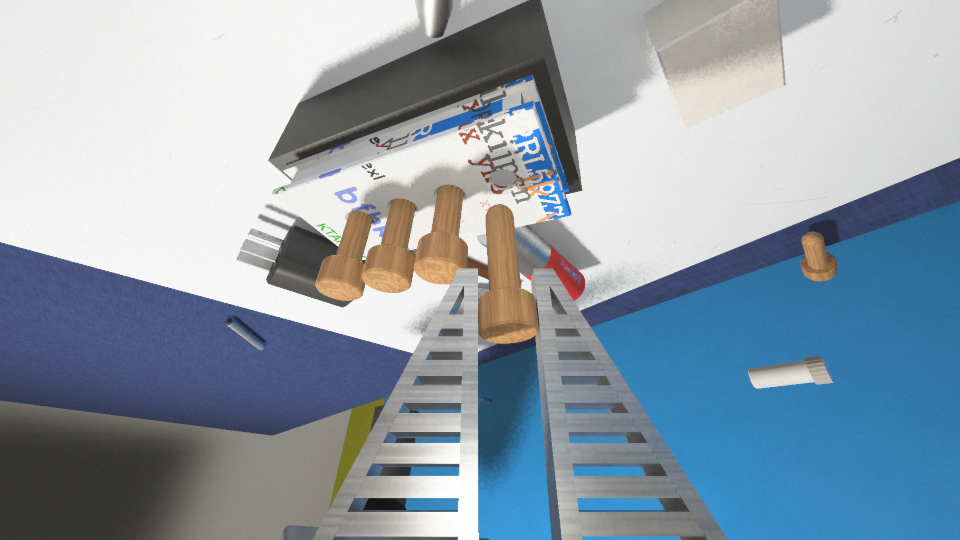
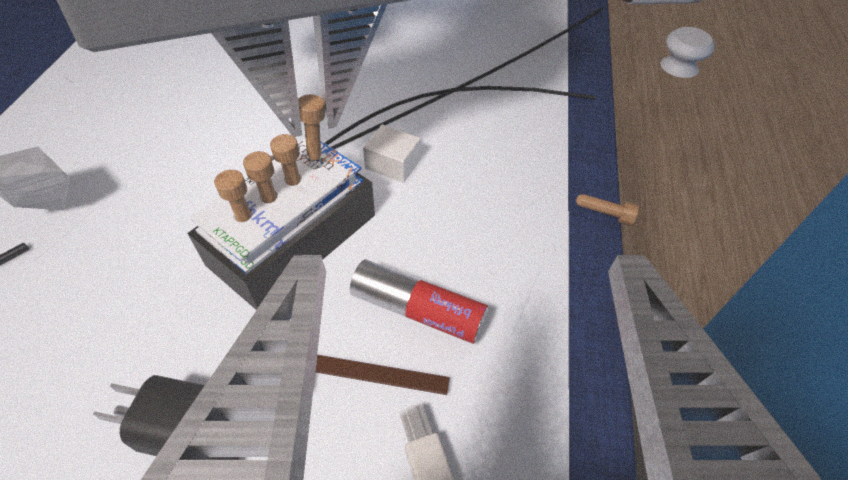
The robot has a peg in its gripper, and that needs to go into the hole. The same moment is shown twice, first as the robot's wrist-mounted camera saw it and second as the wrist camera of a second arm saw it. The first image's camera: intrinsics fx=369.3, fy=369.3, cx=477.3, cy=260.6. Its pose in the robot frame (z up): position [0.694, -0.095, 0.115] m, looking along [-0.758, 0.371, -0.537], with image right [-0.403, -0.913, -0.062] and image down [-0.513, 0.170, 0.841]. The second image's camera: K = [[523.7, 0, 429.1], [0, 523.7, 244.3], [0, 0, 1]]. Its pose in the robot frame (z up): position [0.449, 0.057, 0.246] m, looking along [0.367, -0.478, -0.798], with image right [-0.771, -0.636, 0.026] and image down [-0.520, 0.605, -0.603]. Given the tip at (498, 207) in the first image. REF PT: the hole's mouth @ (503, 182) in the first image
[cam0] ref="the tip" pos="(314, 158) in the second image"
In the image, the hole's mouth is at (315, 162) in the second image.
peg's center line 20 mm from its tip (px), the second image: (312, 128)
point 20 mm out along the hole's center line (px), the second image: (310, 134)
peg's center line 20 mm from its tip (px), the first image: (503, 270)
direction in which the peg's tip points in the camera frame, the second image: [-0.11, 0.62, 0.77]
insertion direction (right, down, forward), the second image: [-0.03, 0.60, 0.80]
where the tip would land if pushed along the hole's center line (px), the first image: (499, 190)
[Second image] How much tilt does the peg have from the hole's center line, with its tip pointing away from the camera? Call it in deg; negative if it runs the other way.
0
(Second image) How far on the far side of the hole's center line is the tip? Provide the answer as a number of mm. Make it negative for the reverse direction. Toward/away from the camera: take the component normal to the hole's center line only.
-3
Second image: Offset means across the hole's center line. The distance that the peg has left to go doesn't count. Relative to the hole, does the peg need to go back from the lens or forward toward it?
Back from the lens, 3 mm.
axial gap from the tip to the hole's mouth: 6 mm
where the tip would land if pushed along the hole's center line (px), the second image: (316, 167)
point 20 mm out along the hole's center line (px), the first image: (501, 241)
